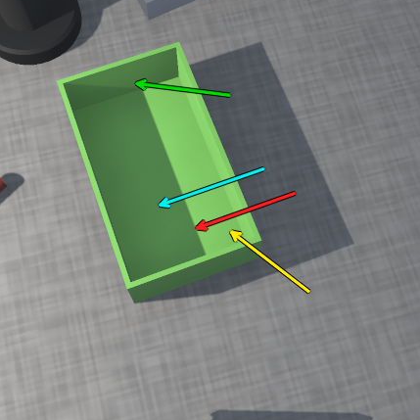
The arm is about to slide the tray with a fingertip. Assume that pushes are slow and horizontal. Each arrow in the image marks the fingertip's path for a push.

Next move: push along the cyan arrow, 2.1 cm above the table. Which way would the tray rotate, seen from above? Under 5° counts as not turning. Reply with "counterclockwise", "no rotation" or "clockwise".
clockwise
